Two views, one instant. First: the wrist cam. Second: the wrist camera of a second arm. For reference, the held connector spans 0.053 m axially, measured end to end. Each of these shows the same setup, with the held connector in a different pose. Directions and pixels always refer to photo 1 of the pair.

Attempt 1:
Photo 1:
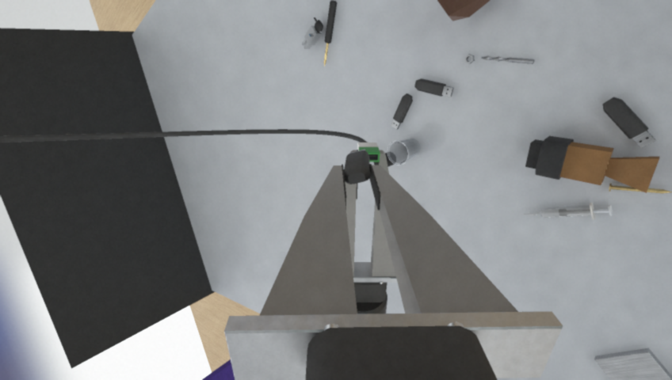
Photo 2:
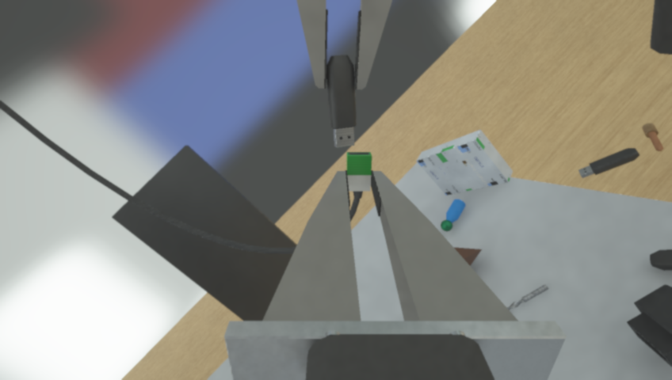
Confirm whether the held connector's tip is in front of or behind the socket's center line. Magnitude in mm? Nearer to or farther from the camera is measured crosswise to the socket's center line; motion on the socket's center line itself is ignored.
In front, 6 mm

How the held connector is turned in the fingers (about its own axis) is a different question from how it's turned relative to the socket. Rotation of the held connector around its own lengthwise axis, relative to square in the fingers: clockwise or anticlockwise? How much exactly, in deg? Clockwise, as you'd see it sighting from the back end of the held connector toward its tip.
Anticlockwise, 15°

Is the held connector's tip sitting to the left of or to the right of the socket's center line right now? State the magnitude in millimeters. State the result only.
Left, 8 mm

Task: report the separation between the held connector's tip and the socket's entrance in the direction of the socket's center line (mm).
4 mm

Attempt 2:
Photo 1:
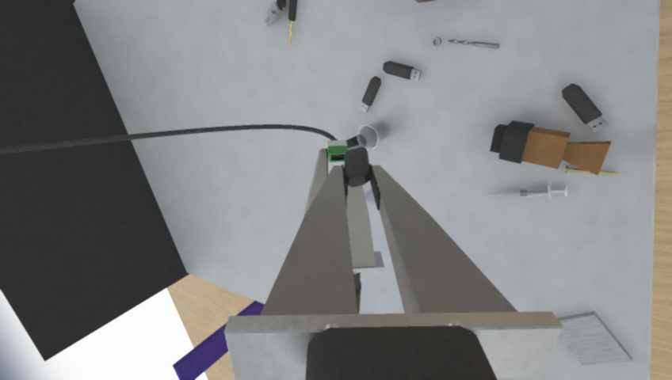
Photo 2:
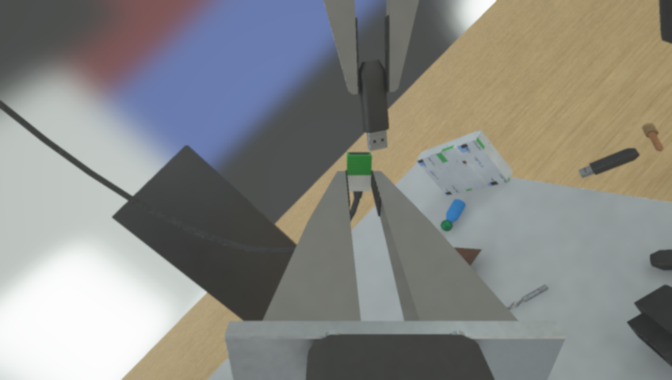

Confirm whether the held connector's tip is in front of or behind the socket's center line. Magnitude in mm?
In front, 4 mm

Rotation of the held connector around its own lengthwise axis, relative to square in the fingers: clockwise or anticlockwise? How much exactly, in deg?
Anticlockwise, 17°

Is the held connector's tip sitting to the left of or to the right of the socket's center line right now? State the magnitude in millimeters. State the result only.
Right, 14 mm

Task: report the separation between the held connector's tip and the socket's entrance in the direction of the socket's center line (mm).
1 mm

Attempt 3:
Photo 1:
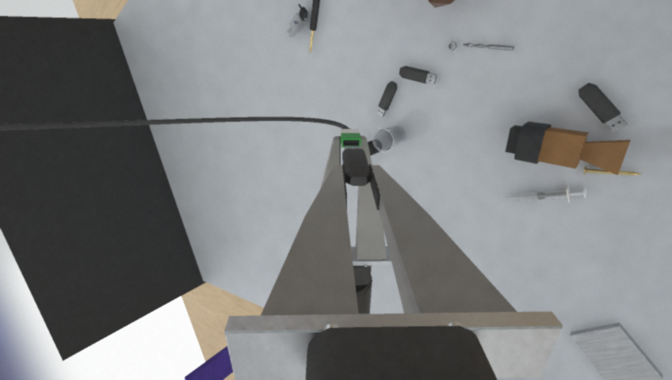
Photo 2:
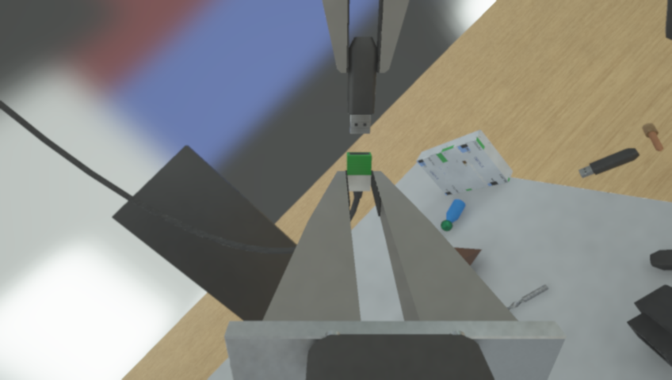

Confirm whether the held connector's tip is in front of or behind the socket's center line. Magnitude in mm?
0 mm

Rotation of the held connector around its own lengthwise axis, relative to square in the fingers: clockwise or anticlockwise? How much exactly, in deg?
0°

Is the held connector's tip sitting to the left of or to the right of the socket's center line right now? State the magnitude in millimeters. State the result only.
0 mm

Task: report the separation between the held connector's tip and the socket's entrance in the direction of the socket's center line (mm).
13 mm

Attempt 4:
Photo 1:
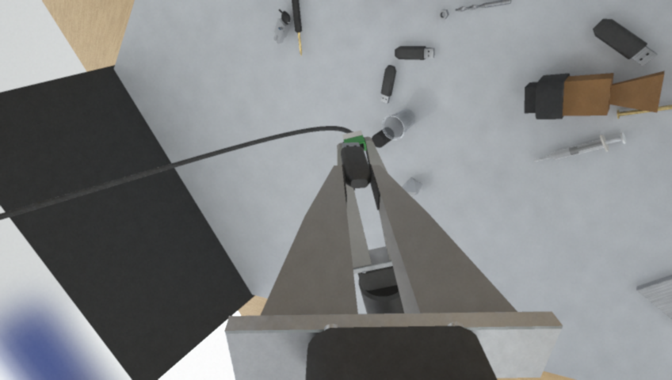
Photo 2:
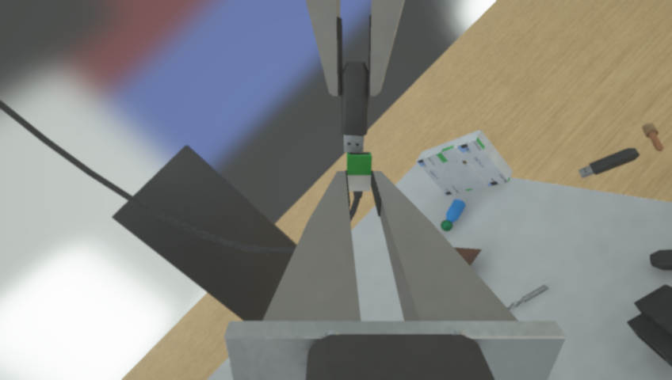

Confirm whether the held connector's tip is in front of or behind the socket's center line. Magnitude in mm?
In front, 3 mm

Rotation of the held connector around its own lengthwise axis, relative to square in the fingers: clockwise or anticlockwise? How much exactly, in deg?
0°

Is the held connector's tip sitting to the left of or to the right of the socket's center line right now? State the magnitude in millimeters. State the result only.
Left, 3 mm

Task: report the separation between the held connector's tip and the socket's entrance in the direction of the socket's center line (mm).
0 mm

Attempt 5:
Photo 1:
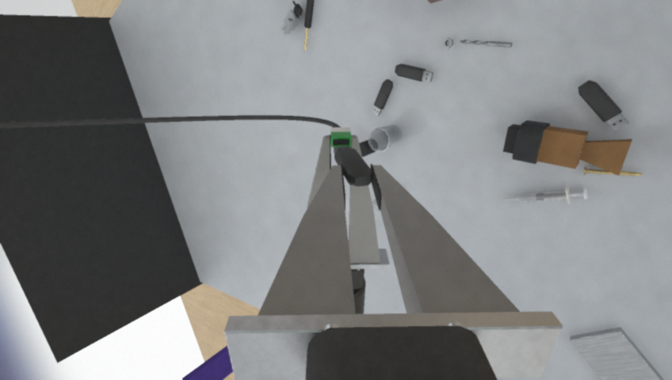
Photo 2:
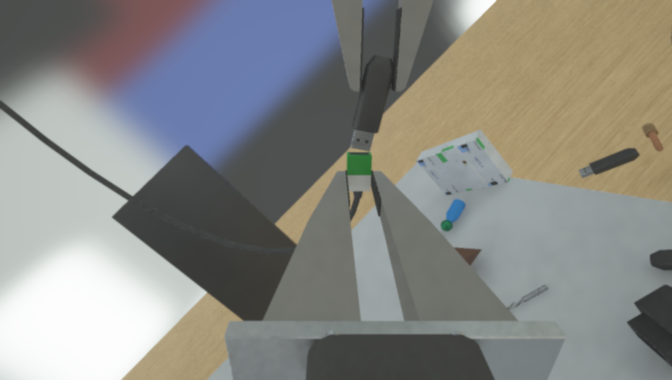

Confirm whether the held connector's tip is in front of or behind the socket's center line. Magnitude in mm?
Behind, 4 mm

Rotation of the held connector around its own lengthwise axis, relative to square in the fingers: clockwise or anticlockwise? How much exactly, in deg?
0°

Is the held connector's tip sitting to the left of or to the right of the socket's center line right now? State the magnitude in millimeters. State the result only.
0 mm

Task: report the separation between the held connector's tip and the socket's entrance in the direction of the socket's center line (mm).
4 mm
